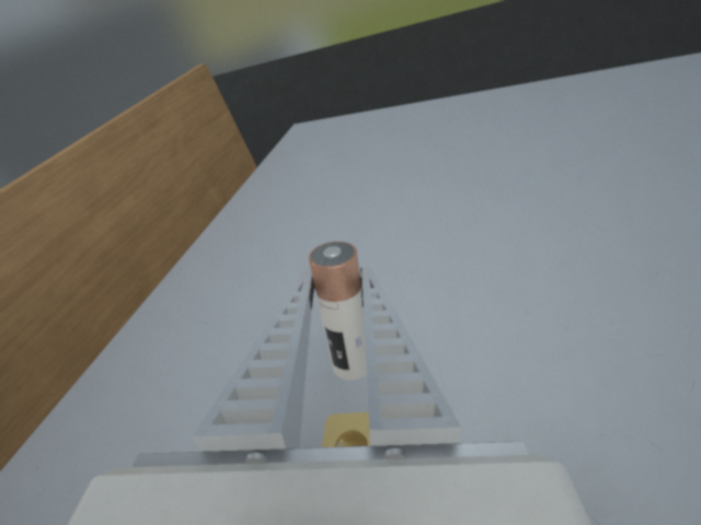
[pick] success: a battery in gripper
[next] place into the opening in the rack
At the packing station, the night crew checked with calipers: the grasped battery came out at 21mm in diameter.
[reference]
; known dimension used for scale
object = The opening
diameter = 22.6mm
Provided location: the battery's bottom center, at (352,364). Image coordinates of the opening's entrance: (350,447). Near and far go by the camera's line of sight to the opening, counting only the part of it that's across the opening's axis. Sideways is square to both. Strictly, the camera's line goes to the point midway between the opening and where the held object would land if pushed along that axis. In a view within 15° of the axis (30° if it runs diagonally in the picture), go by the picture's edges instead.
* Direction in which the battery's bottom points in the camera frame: [0.12, 0.82, 0.55]
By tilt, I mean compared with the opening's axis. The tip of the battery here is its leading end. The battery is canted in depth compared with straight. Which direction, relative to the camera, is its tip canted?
Toward the camera
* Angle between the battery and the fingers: 91°
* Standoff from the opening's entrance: 73 mm
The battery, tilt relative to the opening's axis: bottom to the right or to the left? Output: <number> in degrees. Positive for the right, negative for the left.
-11
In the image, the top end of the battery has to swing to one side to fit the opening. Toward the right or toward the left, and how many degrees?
Toward the left, 11°
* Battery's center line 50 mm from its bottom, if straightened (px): (321,302)
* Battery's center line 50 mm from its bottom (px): (339,290)
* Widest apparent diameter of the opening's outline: 38 px
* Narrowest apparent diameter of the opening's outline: 33 px
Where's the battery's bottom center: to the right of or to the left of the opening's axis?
Right
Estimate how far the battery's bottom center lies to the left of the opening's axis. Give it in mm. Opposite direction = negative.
-24
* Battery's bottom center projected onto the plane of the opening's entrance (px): (383,426)
